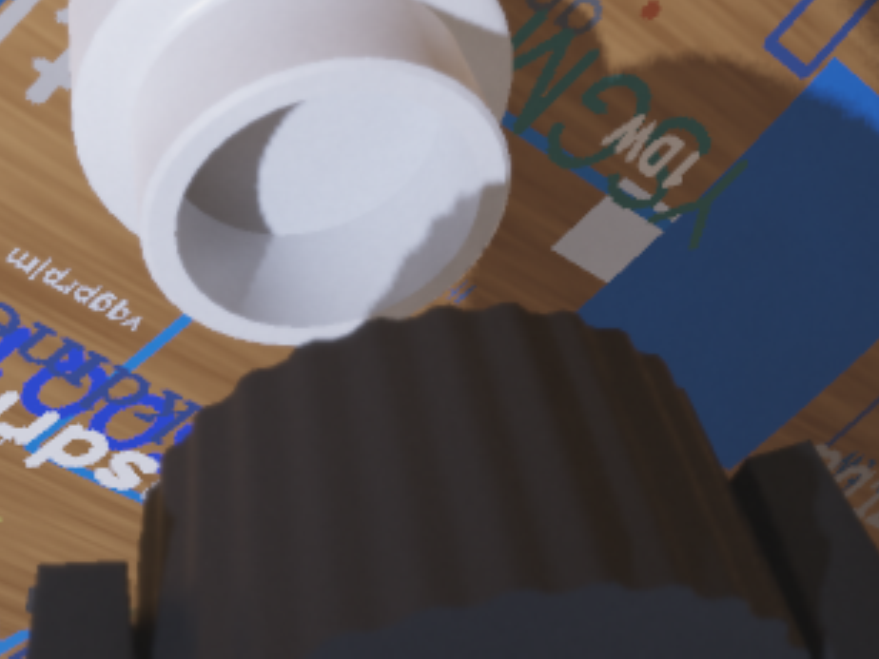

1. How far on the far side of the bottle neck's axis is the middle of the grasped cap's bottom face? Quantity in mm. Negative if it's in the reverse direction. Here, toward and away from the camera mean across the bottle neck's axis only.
1.0

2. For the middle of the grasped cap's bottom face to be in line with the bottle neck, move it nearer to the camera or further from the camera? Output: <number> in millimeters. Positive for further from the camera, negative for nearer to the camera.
-1.0

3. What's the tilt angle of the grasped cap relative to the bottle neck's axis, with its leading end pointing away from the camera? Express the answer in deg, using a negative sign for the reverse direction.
8

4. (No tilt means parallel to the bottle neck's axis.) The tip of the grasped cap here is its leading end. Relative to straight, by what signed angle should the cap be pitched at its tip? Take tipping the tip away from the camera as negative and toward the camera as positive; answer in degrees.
+8°

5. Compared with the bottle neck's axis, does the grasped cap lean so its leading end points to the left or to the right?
right

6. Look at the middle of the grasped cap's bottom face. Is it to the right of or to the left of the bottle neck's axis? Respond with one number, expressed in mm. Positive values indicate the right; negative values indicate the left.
0.7

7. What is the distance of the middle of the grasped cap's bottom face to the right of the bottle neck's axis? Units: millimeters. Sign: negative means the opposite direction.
0.7

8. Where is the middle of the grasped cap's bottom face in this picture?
x=425, y=518

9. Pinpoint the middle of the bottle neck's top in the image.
x=330, y=217

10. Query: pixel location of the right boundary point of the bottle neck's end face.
x=503, y=159

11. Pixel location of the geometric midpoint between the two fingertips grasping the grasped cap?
x=419, y=588

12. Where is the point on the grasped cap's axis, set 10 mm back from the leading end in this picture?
x=443, y=616

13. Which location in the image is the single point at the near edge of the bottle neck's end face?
x=289, y=80

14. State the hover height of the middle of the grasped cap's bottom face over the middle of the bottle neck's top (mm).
35.7 mm

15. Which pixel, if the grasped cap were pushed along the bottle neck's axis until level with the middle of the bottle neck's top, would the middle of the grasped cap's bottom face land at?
x=339, y=223

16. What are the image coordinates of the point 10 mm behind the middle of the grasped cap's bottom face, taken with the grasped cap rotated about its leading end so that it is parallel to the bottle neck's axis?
x=454, y=624
